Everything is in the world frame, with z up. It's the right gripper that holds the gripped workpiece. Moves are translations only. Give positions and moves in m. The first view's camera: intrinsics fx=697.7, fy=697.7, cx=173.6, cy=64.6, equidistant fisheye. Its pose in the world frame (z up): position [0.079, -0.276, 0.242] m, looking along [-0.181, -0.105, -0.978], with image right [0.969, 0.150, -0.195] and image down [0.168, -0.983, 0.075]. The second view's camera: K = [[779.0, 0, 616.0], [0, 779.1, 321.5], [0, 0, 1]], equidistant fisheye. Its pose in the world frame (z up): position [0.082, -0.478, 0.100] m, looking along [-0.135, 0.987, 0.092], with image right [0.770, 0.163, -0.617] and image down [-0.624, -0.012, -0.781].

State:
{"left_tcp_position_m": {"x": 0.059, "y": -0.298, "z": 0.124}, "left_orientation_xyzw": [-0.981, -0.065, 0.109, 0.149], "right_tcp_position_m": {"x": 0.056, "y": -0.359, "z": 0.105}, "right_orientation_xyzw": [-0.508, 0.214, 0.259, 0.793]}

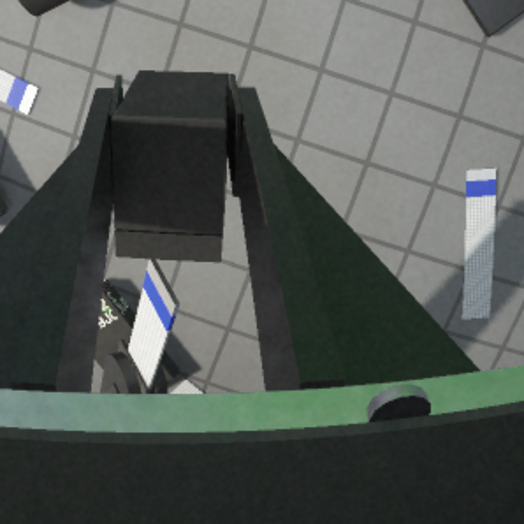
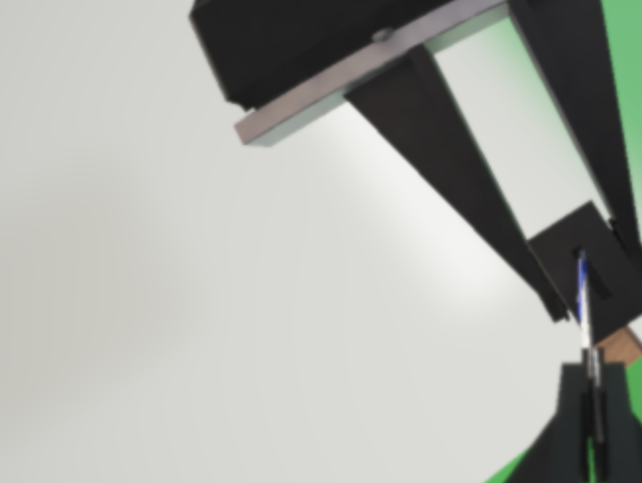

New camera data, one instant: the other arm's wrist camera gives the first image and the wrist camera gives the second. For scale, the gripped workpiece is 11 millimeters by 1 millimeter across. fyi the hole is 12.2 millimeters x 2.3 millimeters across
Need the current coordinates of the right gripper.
{"x": 0.056, "y": -0.359, "z": 0.105}
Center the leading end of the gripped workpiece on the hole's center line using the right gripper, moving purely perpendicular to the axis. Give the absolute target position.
{"x": 0.058, "y": -0.359, "z": 0.104}
